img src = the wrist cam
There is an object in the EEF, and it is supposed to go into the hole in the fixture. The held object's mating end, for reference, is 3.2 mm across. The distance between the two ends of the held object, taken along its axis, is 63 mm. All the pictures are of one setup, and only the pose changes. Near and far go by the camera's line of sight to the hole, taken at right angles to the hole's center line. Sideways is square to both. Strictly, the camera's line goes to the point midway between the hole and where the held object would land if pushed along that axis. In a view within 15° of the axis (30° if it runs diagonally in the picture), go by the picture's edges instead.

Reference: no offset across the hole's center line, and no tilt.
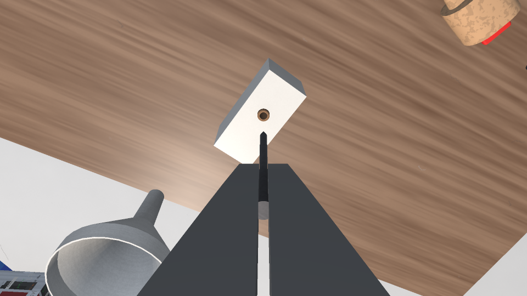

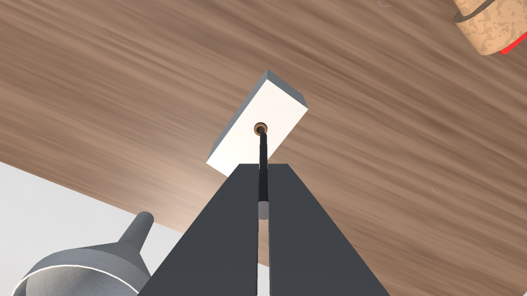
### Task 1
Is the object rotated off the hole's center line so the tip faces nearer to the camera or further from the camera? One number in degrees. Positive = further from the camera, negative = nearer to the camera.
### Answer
-4
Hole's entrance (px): [260, 130]
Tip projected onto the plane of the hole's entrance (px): [263, 130]

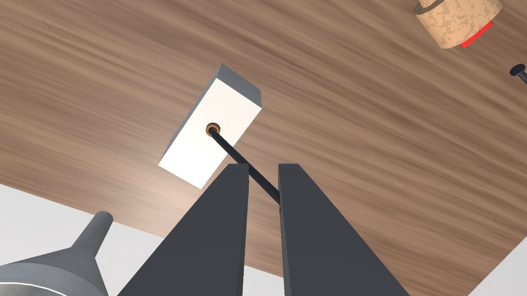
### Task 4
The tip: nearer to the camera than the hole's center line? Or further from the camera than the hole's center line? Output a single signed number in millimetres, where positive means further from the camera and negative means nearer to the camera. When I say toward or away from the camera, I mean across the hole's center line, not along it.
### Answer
0
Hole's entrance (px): [212, 131]
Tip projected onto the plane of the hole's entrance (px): [210, 130]

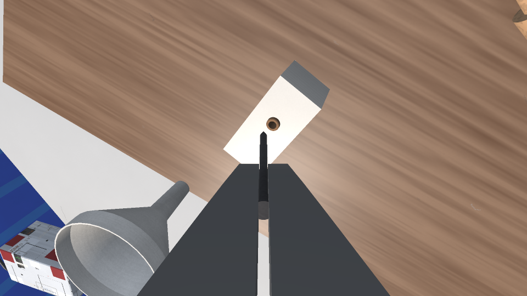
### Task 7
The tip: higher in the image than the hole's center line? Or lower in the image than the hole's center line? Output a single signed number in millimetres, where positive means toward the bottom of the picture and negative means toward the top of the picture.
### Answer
2
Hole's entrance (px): [272, 125]
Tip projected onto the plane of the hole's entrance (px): [266, 127]

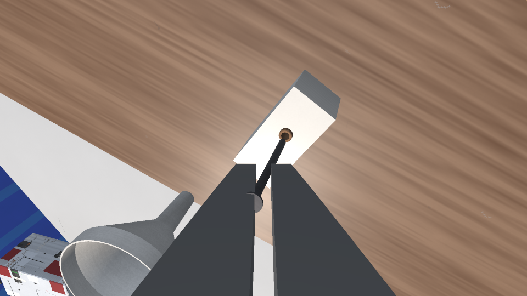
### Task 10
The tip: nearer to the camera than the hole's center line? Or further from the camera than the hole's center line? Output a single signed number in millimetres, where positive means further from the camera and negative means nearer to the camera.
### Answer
1
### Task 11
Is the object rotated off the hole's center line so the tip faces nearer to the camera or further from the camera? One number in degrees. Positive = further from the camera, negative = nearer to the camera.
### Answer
7
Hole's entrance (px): [285, 136]
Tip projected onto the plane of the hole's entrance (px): [284, 138]

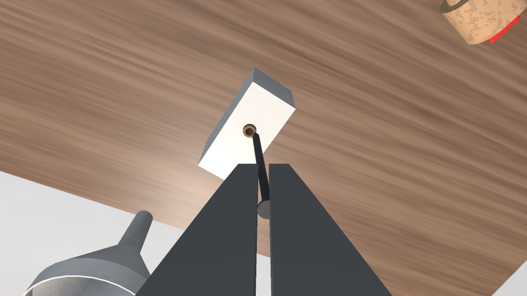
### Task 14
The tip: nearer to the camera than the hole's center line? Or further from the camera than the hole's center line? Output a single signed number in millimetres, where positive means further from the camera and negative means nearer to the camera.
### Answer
-1
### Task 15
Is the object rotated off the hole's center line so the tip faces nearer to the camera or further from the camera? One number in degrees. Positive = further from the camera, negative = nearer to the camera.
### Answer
1
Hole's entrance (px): [249, 131]
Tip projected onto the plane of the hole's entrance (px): [255, 129]
